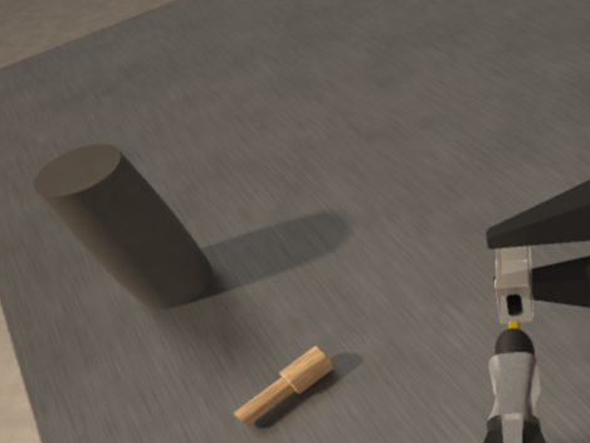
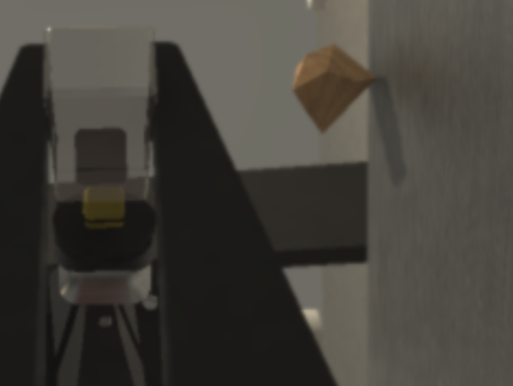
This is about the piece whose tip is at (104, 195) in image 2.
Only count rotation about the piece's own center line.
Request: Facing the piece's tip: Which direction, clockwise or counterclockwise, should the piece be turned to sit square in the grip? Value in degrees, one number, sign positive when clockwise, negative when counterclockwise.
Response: -6
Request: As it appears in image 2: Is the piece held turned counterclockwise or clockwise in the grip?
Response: clockwise
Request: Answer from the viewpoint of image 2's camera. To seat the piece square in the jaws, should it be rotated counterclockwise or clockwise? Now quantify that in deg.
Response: counterclockwise, 6 degrees
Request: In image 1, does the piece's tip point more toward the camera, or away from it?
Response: away
